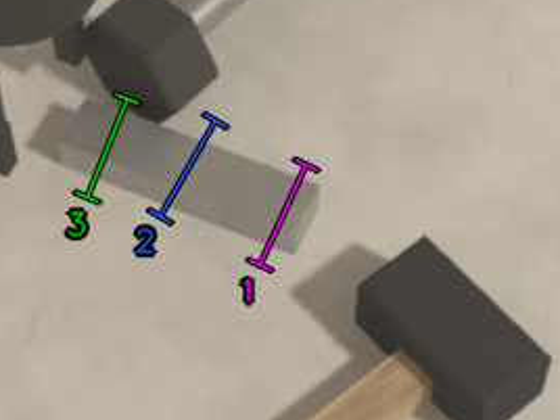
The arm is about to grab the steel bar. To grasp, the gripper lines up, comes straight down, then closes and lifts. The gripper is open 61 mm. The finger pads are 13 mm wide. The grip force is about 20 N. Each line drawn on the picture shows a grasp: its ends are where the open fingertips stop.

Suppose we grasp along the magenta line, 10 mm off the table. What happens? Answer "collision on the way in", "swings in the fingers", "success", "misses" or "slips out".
swings in the fingers
